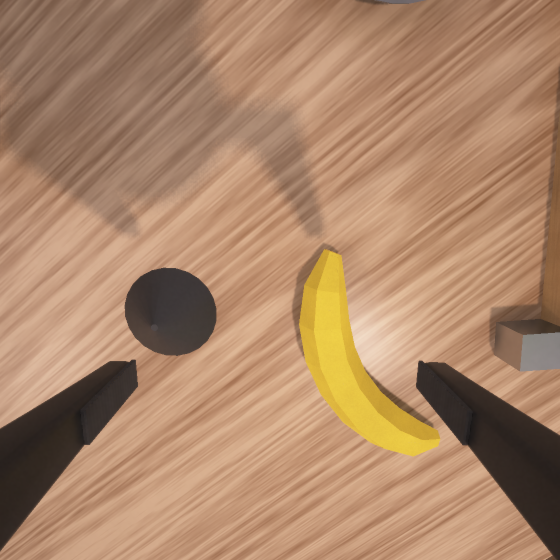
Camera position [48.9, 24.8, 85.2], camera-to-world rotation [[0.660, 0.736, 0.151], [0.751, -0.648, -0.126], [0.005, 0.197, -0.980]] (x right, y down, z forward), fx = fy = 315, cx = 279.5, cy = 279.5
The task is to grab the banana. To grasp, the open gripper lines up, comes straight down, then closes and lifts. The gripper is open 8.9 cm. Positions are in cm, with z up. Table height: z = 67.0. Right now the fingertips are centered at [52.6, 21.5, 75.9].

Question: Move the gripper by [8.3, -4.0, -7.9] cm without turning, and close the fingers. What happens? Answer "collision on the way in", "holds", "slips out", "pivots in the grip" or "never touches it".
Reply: collision on the way in

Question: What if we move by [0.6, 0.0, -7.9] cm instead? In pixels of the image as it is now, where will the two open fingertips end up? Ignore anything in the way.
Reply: [206, 313] and [363, 313]

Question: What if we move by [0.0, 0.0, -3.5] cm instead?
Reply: [173, 332] and [381, 333]

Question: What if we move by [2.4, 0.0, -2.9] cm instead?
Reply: [208, 379] and [421, 379]

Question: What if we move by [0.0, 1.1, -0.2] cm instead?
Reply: [162, 349] and [440, 350]

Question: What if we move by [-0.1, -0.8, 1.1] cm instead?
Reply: [98, 404] and [407, 405]

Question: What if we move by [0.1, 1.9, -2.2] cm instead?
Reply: [200, 315] and [433, 316]

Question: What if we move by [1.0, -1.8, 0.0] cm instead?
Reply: [122, 427] and [391, 428]
